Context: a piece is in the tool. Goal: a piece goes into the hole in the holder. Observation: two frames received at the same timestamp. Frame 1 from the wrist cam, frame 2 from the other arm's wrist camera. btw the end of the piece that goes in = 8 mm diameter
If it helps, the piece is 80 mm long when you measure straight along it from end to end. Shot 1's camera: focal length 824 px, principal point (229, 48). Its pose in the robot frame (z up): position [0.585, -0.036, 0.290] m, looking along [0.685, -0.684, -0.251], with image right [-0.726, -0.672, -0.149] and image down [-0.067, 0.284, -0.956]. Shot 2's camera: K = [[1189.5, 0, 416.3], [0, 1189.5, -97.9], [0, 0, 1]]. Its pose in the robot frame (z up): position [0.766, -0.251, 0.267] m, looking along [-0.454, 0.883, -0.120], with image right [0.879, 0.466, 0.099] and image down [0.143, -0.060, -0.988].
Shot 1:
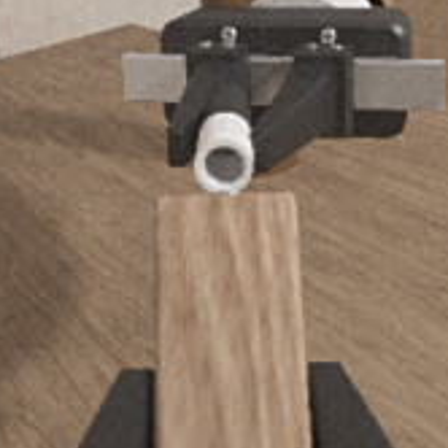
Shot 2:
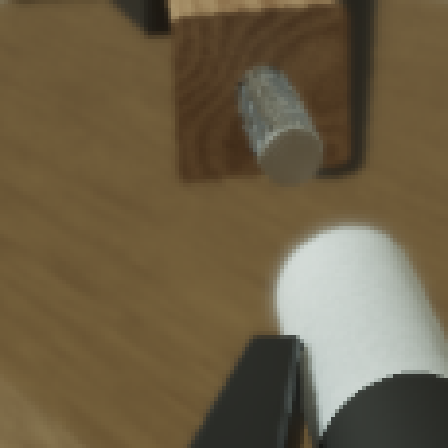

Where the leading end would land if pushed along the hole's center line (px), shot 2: (335, 282)
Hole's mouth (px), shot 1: (223, 167)
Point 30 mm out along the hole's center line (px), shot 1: (220, 217)
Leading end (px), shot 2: (292, 157)
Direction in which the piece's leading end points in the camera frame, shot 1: [-0.02, -0.20, 0.98]
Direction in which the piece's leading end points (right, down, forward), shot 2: [0.27, 0.19, -0.94]
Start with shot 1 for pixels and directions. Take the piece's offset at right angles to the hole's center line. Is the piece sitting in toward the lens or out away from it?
in
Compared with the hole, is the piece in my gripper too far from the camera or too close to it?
It's too close to the camera.
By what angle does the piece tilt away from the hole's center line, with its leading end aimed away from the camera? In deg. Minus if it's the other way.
-1
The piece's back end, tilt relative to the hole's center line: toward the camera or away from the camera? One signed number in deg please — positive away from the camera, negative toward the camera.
1
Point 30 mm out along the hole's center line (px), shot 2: (298, 159)
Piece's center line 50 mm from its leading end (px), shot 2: (236, 32)
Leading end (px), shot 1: (225, 208)
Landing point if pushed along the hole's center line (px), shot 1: (227, 162)
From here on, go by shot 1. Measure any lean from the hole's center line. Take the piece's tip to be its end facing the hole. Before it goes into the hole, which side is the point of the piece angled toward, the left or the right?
It's angled toward the left.
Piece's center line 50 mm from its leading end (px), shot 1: (229, 352)
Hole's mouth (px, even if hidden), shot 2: (345, 291)
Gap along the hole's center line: 0.0283 m
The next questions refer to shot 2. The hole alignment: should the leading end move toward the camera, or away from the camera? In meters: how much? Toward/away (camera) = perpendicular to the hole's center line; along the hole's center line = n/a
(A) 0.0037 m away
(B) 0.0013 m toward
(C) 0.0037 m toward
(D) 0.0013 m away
D
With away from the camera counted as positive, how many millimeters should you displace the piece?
1.3 mm
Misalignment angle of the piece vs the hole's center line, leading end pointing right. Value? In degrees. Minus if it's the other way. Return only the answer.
2
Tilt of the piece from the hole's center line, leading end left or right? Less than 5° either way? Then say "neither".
neither
